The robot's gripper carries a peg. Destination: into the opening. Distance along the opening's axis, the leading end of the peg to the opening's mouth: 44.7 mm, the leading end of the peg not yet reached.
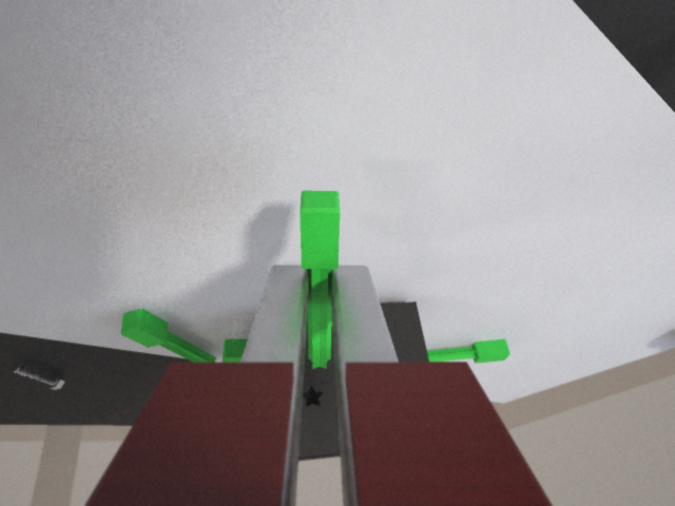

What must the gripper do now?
Tilt the peg's back end 2 degrees left and 19 degrees closer to the camera, pivoting on its tip. Turn it 5 degrees counterclockwise, as seen from its back end. Shift the peg 4.1 mm left. Then push it straight in.
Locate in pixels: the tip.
[319, 361]
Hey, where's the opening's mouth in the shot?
[312, 396]
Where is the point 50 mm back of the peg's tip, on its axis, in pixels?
[319, 256]
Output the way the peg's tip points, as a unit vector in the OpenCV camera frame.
[-0.01, 0.79, 0.62]
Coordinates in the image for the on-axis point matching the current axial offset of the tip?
[308, 363]
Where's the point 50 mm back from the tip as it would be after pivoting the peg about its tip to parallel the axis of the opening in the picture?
[317, 301]
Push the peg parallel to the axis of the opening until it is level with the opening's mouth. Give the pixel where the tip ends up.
[321, 395]
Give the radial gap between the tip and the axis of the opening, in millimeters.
4.1 mm
